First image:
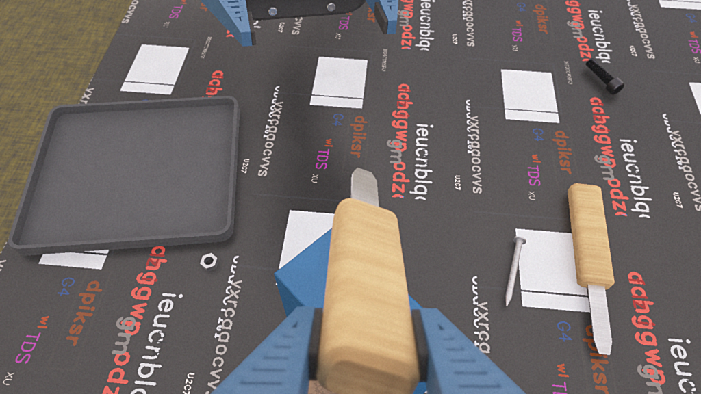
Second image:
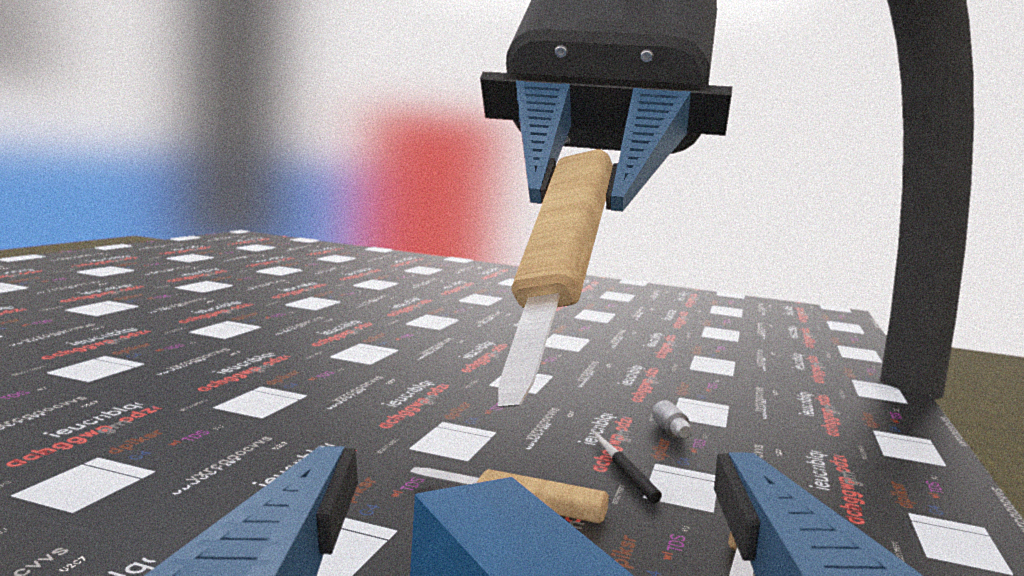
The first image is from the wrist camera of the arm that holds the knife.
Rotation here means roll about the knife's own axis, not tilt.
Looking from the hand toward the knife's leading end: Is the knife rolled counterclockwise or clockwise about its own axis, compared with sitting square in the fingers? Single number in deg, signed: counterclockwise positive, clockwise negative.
-20
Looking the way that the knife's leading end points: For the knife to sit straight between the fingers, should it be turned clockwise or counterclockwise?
Counterclockwise
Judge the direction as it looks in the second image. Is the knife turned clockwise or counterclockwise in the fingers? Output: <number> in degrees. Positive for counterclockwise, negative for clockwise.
20
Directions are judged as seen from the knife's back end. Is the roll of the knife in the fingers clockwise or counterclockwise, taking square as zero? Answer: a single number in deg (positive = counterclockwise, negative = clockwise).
-20
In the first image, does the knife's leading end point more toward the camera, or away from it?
Away
